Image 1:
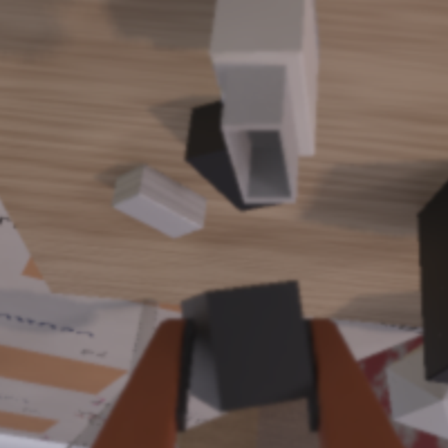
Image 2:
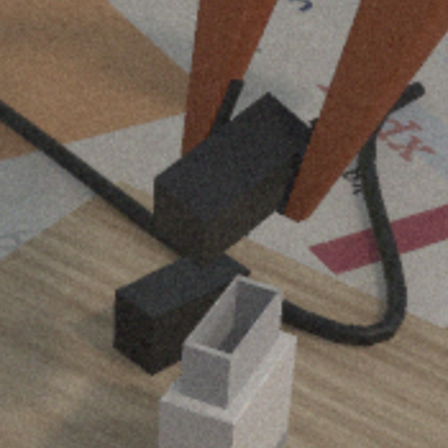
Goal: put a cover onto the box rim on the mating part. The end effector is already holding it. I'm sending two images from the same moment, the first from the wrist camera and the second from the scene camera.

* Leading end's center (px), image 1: (232, 291)
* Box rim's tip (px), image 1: (261, 167)
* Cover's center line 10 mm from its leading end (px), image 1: (239, 344)
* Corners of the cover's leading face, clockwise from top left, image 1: (179, 300), (205, 290), (298, 279), (252, 291)
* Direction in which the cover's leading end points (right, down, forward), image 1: [-0.13, -0.98, 0.17]
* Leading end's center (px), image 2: (233, 204)
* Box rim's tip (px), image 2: (234, 315)
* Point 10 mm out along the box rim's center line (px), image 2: (237, 281)
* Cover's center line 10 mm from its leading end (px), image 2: (235, 180)
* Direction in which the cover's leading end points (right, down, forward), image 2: [-0.04, 0.55, 0.83]
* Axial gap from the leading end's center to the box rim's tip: 29.3 mm
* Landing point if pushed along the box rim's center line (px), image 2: (225, 307)
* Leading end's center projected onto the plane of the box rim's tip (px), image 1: (245, 162)

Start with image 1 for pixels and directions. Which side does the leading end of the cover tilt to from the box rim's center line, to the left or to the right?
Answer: Left

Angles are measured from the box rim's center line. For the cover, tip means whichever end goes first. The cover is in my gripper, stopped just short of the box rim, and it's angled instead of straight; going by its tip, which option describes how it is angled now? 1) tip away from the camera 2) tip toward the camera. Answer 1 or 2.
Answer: 2

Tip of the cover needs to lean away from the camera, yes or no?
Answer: Yes

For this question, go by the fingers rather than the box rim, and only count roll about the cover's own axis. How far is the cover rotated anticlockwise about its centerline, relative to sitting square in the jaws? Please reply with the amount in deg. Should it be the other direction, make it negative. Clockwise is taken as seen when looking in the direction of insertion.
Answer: -12.6

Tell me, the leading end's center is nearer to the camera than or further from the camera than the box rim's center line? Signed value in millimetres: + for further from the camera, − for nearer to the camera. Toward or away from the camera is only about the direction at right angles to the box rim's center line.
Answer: -1.4

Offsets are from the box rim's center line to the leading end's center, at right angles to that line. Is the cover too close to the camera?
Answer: Yes.

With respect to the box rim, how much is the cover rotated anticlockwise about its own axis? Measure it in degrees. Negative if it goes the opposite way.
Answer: -20.5

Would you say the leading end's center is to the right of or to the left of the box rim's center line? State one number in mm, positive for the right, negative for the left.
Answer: -3.6

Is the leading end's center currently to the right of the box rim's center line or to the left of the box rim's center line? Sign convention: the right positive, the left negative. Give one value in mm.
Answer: -3.6
